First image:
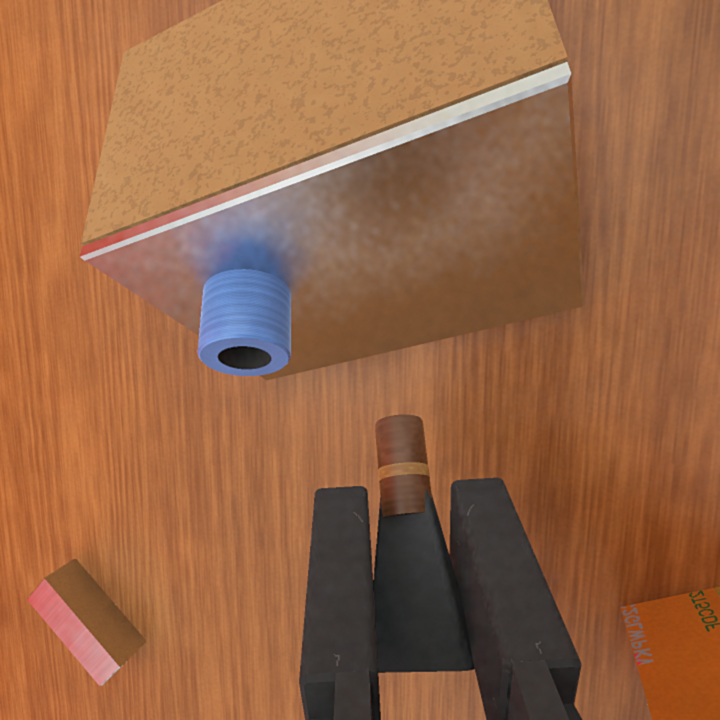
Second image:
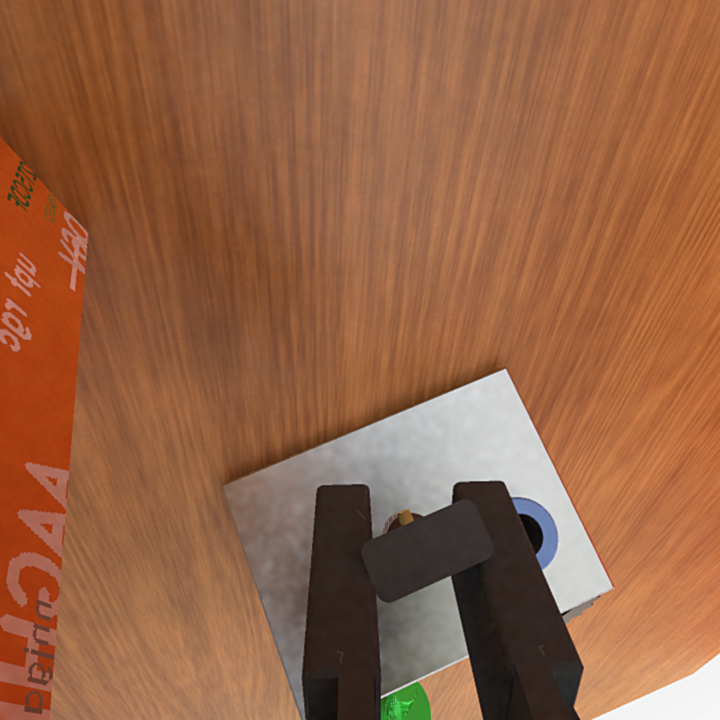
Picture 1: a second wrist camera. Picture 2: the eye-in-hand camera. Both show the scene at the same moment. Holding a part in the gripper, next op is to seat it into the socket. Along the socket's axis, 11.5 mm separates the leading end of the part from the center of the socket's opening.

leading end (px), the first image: [398, 421]
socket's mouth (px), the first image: [244, 358]
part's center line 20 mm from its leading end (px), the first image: [412, 562]
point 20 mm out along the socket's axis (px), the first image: [238, 484]
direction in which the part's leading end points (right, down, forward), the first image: [-0.06, -0.91, 0.41]
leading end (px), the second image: [403, 534]
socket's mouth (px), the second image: [521, 536]
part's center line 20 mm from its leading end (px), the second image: [415, 542]
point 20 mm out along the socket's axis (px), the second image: [561, 547]
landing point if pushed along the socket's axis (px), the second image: [398, 528]
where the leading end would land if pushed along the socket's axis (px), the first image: [392, 354]

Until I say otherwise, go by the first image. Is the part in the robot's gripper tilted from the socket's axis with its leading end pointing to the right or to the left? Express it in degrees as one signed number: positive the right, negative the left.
-1

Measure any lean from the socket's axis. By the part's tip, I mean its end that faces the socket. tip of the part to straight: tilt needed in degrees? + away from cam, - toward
+2°

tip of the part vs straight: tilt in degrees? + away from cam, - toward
-2°

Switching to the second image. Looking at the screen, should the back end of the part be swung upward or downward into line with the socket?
downward

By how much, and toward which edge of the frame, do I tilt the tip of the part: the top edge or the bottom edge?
2° toward the top edge
